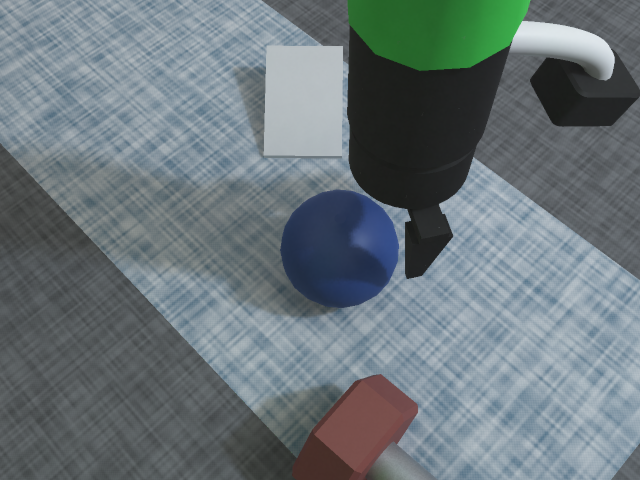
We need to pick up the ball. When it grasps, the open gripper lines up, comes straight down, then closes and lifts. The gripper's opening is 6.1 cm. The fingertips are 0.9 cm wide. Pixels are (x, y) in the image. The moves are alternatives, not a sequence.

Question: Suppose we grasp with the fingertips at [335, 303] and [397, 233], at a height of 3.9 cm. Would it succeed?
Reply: No.

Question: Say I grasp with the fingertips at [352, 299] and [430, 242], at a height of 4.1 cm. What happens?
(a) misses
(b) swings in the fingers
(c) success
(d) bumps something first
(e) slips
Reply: d

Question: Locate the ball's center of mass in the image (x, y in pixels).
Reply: [339, 248]
